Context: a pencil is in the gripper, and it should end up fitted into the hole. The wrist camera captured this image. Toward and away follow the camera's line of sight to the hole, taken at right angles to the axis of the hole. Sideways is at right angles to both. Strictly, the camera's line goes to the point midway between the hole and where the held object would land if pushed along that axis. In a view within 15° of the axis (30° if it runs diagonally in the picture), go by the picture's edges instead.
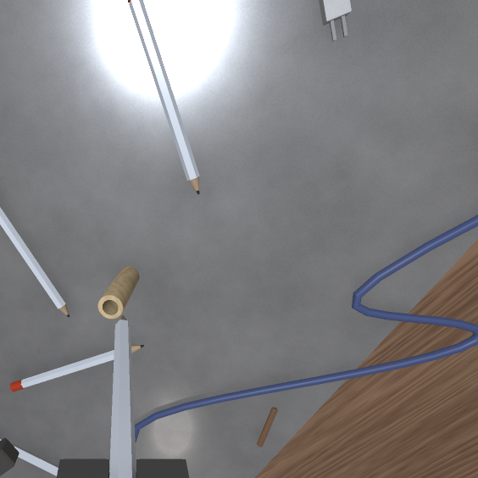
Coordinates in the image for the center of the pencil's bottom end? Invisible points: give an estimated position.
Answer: [122, 316]
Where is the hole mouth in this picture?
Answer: [110, 307]
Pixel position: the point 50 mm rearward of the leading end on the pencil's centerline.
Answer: [122, 377]
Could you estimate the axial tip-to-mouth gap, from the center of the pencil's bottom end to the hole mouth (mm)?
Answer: 11.1 mm
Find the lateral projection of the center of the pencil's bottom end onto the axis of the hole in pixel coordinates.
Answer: [105, 315]
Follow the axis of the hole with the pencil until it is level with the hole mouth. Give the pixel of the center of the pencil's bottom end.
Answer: [127, 307]
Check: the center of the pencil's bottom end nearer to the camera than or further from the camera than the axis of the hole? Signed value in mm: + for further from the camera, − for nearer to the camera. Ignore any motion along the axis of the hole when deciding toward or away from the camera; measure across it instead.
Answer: -4.8
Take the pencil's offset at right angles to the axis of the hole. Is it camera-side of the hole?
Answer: Yes.
